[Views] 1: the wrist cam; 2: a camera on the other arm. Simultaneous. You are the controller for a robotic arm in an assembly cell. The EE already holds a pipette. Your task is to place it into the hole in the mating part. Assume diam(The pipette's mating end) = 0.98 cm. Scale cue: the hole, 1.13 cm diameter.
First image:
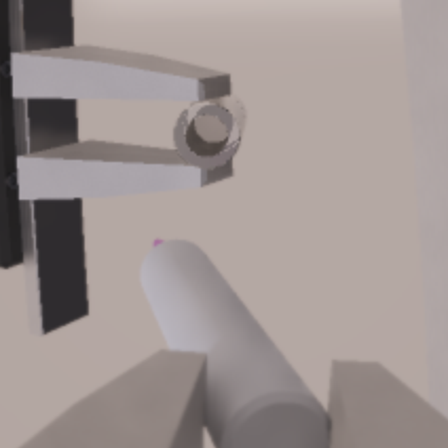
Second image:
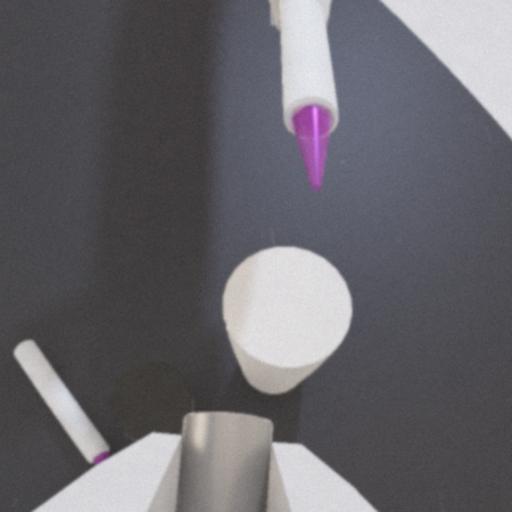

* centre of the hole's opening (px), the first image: (206,136)
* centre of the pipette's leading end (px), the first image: (157,243)
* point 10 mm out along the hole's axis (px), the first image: (203,142)
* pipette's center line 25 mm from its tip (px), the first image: (175,273)
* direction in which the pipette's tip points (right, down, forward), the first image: [-0.22, -0.15, 0.96]
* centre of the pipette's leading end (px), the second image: (316,188)
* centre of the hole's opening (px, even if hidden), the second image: (228,420)
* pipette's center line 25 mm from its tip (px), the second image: (311,119)
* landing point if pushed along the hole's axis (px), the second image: (309,420)
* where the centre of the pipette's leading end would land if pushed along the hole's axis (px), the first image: (183,193)
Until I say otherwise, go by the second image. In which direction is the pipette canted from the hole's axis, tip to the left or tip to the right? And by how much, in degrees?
2 deg right
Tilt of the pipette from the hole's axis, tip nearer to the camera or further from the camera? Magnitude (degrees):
15 deg nearer
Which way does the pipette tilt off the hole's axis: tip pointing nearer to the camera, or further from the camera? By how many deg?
15 deg nearer
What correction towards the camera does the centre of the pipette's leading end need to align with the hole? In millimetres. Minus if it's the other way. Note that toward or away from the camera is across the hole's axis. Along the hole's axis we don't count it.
-5.7
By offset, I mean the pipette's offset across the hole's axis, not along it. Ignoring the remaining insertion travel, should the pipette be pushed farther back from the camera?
Yes.
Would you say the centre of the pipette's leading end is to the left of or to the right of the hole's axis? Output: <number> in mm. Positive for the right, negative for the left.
15.8
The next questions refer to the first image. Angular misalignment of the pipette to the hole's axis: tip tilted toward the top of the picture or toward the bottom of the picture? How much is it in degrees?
1 deg down
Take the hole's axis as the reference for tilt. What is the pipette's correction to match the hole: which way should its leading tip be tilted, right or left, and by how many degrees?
Right, 15 degrees
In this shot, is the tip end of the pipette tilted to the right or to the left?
It's tilted to the left.
